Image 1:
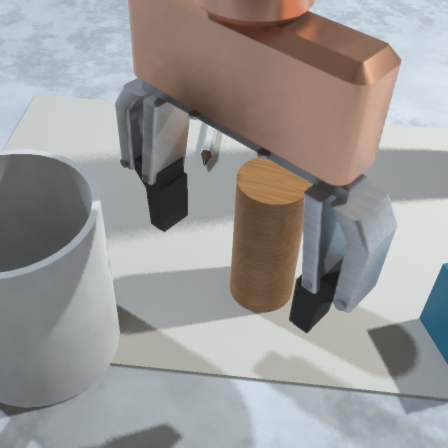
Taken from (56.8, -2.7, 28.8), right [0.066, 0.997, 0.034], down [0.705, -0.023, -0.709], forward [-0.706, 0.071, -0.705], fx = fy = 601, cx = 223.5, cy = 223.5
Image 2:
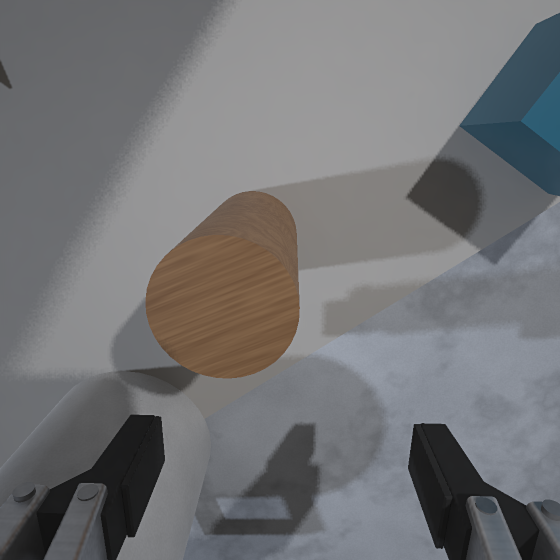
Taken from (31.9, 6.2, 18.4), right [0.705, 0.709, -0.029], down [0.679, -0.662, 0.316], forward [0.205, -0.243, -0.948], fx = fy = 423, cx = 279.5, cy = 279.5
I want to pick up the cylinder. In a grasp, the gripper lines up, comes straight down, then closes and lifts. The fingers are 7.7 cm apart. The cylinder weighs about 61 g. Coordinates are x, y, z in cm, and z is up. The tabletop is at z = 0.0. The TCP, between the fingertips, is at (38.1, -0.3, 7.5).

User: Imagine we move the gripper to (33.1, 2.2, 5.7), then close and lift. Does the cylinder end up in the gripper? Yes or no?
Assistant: Yes

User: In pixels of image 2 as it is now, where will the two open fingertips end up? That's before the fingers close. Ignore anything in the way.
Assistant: (109, 259) and (353, 265)

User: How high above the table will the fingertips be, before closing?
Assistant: 5.7 cm

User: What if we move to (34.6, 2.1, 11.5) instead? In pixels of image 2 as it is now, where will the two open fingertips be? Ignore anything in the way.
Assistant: (45, 395) and (444, 407)

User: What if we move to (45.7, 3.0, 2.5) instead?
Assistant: (372, 424) and (548, 429)

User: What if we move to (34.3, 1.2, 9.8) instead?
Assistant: (52, 370) and (380, 379)

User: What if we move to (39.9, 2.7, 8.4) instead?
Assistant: (267, 434) and (540, 443)
